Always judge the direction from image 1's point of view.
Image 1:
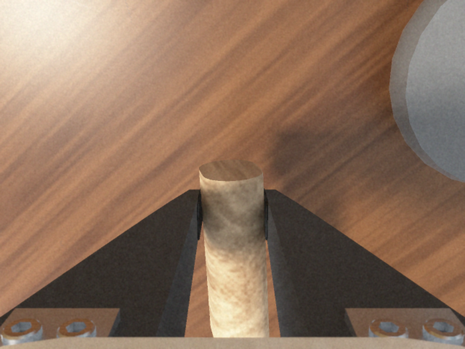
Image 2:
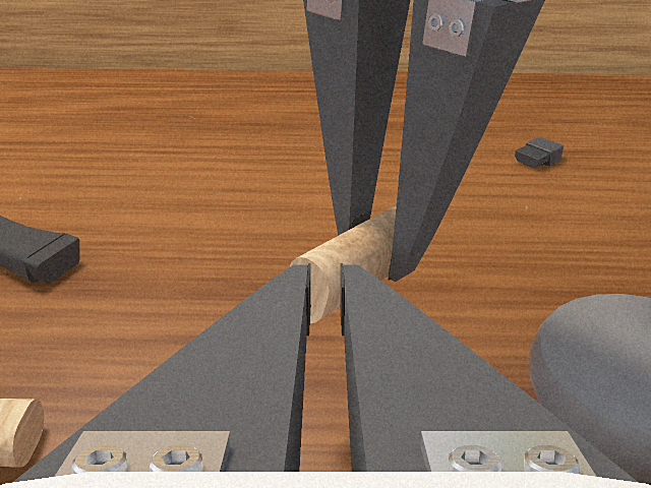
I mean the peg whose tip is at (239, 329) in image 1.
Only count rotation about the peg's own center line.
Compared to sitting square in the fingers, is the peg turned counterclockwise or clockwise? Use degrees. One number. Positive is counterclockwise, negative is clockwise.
12

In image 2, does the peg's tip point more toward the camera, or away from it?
toward
